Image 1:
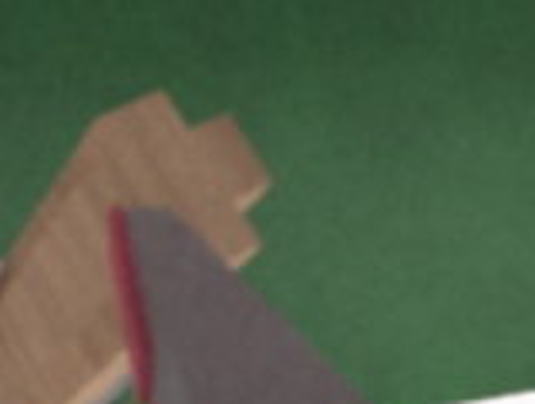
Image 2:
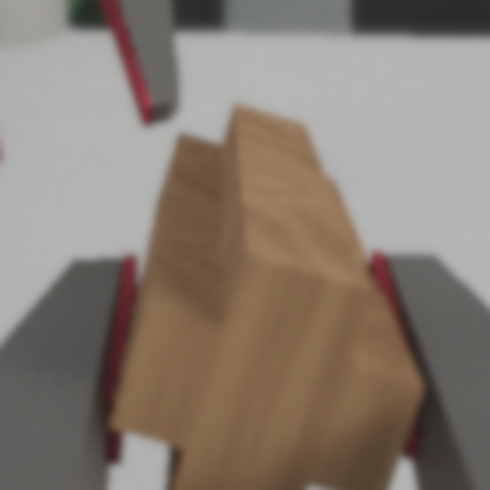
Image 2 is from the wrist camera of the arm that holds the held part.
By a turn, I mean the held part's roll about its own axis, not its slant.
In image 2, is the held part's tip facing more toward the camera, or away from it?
Away
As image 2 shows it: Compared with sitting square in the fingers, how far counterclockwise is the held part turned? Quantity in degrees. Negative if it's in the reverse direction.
-18
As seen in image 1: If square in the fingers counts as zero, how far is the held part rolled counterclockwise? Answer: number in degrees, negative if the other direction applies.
+18
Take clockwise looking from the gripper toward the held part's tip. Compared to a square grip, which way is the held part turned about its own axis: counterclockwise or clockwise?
Clockwise
